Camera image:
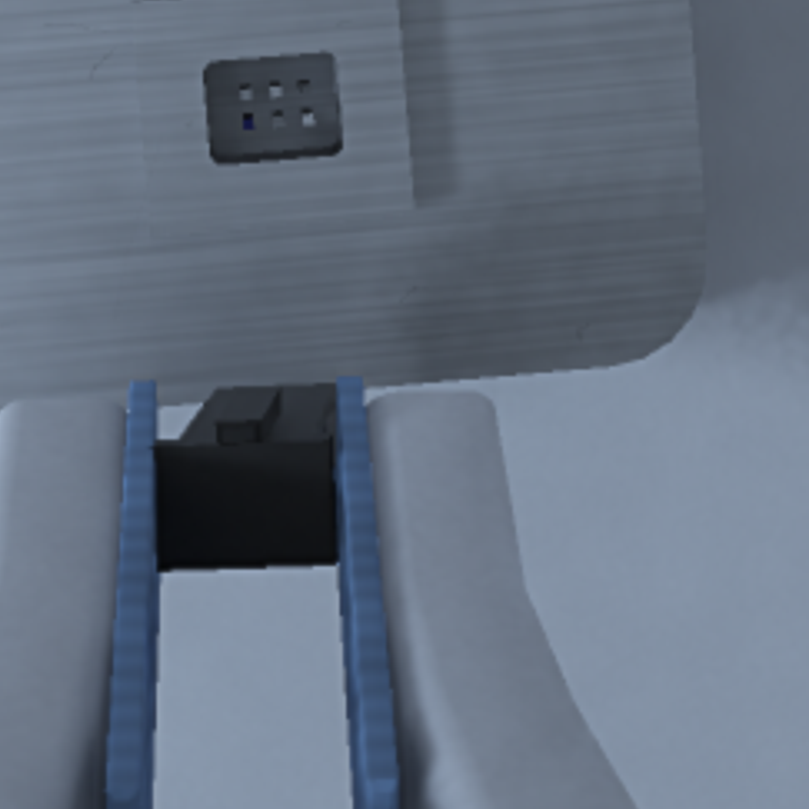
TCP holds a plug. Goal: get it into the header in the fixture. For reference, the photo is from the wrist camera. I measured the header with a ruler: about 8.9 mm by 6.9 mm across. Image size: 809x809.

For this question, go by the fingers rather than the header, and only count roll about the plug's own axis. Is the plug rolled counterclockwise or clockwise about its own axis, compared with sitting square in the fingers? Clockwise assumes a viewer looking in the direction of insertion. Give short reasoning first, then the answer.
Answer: Across its tip, its midline runs from [213, 438] to [347, 432]
Square in the fingers, that would run from [213, 435] to [347, 435]
So it's rolled about 2° counterclockwise
So: counterclockwise
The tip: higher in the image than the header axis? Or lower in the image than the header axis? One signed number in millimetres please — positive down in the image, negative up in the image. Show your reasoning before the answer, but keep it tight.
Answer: Tip at [280, 435], header at [273, 108]
Gap along the axis ≈ 8.9 mm
Pushed straight in, it lands at [278, 409]
Its miss has a component of 300.6 px down in the image
Scale that way ≈ 15.02 px/mm
Offset = 300.6 / 15.02 = 20.0 mm
So: 20.0
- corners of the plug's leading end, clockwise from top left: [210, 387], [344, 381], [350, 483], [216, 489]
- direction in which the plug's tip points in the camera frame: [0.07, -0.07, 1.00]
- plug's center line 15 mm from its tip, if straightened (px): [284, 487]
